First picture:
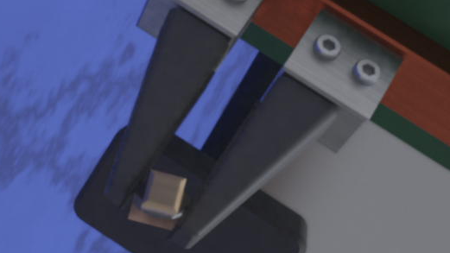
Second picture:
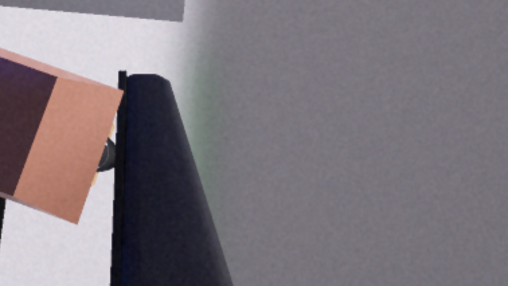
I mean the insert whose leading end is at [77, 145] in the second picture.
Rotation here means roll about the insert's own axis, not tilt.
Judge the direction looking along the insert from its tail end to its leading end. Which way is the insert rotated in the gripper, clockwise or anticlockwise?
Clockwise

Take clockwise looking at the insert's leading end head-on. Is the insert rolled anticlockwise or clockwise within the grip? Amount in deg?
Anticlockwise, 19 deg
